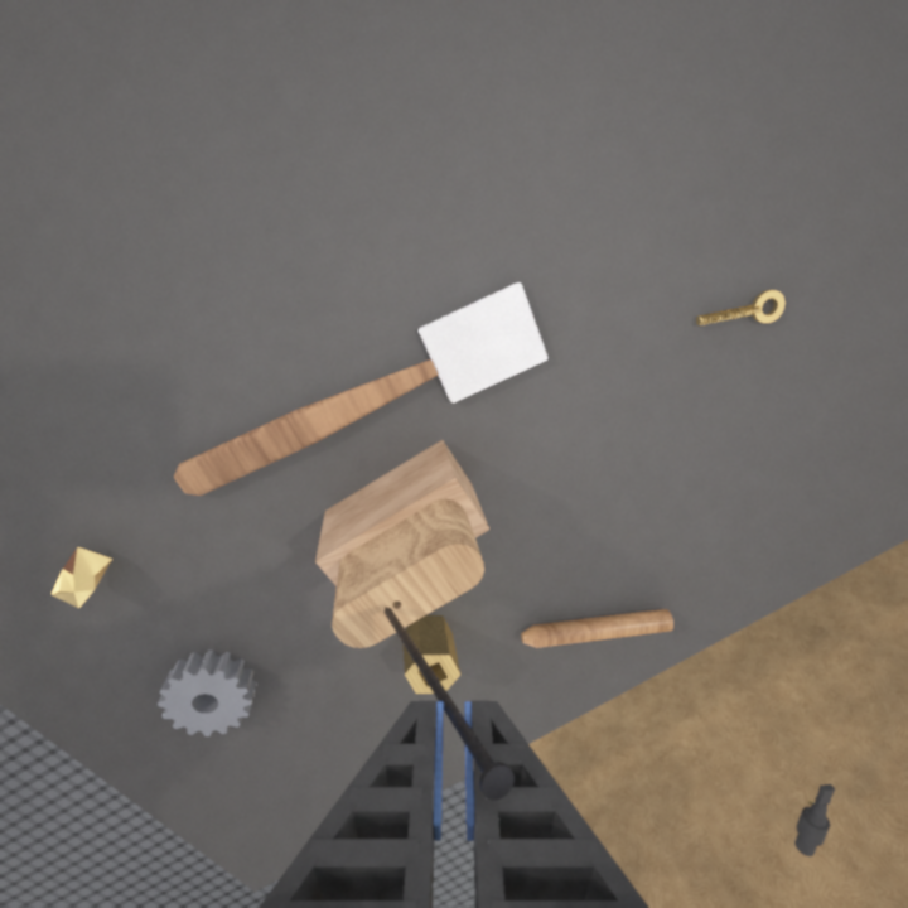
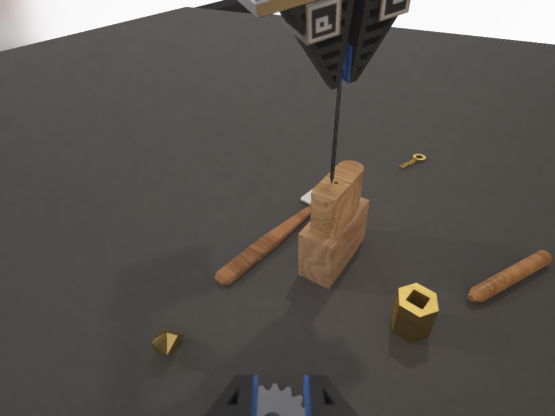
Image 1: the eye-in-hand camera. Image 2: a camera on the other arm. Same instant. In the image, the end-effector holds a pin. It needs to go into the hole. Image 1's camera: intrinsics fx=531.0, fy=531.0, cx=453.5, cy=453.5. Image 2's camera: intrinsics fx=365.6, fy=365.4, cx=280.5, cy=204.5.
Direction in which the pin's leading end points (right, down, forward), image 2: [-0.04, 0.95, 0.30]
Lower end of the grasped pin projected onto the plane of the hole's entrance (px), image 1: x=385, y=606
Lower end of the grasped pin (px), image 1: x=385, y=607

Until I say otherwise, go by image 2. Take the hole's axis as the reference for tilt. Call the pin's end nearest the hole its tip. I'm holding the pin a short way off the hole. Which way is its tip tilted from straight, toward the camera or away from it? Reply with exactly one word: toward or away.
toward

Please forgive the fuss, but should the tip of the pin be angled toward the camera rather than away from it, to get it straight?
No
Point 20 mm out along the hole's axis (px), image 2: x=338, y=153
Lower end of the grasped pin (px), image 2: x=331, y=183
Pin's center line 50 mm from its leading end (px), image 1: x=438, y=689
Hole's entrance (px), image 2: x=336, y=182
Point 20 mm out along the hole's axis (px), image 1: x=399, y=653

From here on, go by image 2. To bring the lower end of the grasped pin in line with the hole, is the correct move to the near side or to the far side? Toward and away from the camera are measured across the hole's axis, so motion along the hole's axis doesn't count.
Far side

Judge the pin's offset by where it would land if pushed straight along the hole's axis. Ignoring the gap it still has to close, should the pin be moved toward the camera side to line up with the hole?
No
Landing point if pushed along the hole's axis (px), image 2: x=331, y=184

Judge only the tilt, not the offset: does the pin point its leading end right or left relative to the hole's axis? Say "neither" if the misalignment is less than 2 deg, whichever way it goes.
neither
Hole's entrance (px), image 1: x=397, y=604
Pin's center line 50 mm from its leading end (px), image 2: x=338, y=96
